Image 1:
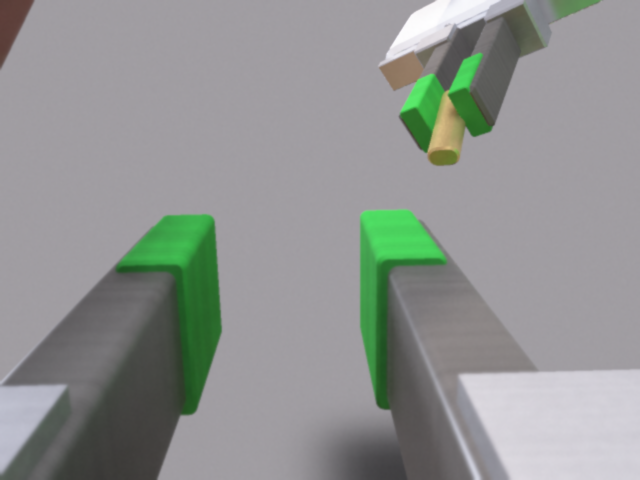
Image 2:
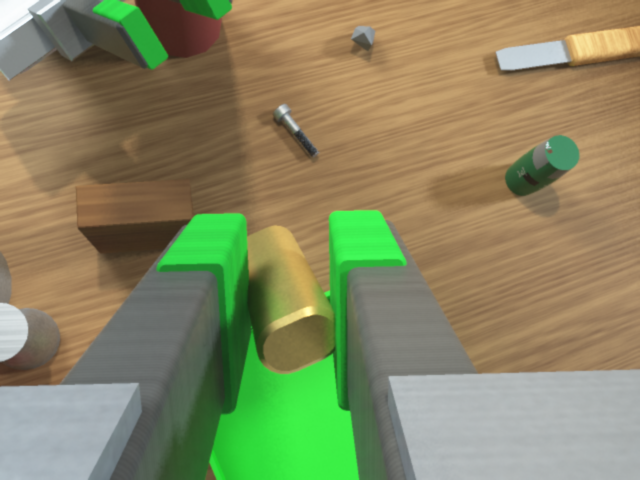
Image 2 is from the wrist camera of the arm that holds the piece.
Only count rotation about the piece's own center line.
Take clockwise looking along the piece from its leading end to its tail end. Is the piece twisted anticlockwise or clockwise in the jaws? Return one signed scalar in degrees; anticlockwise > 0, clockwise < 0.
-21

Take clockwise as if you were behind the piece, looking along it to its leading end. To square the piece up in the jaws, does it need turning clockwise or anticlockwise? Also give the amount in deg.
21 degrees clockwise

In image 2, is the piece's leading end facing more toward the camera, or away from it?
Away

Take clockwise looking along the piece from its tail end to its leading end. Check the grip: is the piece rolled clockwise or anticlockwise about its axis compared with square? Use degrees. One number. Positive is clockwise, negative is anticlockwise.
-21
